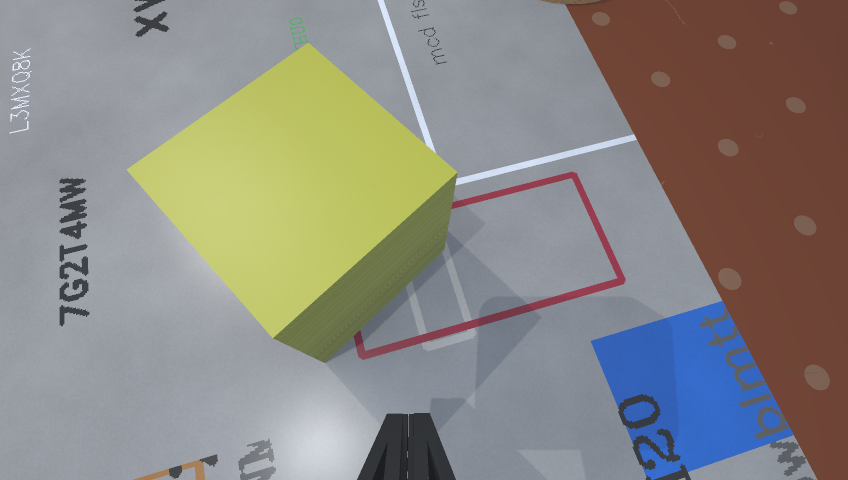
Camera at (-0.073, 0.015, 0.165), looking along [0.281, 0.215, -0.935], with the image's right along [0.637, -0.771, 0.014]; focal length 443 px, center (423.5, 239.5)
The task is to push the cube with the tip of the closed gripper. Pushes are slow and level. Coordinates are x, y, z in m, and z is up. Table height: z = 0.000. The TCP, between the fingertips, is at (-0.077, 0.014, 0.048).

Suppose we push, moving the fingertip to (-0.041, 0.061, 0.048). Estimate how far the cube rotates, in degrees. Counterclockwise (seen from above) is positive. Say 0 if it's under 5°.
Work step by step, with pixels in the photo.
The push goes from (408, 423) to (367, 205).
In the photo, it goes mostly up.
The center of mass is at (317, 217). Projected to the push's height, it's at (304, 193).
The push's line passes right of the center of mass.
Pushing up, right of the center of mass, turns it counterclockwise.
Answer: 17

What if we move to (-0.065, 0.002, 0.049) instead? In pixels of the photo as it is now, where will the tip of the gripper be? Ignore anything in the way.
(480, 415)

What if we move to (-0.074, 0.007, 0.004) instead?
(431, 424)

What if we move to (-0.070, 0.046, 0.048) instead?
(334, 316)

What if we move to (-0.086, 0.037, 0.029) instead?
(329, 389)

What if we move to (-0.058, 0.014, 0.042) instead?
(455, 361)
